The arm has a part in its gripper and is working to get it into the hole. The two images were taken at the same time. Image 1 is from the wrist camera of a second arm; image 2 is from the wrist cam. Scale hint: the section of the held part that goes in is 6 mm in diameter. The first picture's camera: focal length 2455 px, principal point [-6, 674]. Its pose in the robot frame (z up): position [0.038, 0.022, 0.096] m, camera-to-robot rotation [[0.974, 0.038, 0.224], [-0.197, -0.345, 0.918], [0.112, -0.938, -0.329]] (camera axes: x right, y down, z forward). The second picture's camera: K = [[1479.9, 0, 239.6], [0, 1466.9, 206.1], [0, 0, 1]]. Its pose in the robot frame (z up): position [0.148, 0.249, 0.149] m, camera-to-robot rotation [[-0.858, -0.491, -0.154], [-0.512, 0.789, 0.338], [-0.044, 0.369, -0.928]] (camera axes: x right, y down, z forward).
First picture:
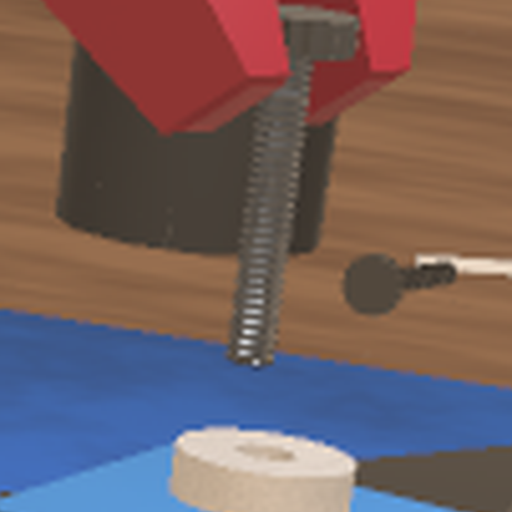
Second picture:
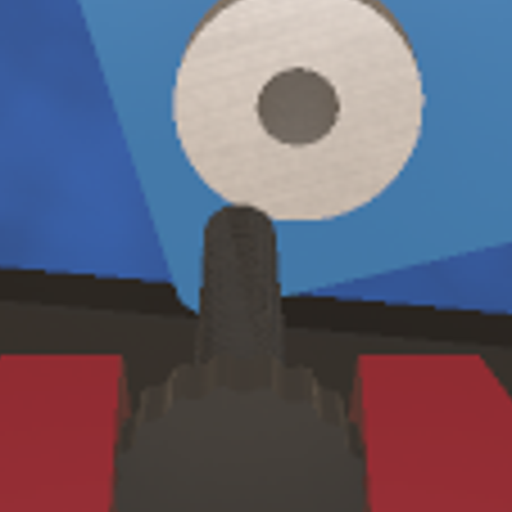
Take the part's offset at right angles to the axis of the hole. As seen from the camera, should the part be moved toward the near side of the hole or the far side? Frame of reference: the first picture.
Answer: near

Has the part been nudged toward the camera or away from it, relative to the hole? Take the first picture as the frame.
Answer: Away from it

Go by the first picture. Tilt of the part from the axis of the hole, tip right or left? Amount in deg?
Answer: 0.9° right

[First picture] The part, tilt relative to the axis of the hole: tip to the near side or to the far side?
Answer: far side

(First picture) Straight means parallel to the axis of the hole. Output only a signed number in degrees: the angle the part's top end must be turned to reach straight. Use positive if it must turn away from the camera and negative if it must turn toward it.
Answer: 2.6
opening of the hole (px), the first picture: [265, 452]
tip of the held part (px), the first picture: [249, 360]
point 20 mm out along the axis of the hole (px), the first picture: [292, 279]
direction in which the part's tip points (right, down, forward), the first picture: [-0.09, 0.92, 0.37]
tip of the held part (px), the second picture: [240, 236]
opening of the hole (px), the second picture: [297, 107]
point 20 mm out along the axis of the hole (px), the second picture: [295, 193]
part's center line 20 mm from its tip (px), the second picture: [240, 345]
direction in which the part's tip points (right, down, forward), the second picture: [0.00, -0.35, 0.94]
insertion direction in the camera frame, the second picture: [0.04, -0.37, 0.93]
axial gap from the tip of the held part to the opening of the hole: 9 mm
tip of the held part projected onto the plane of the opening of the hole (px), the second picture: [244, 197]
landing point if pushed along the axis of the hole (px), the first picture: [238, 431]
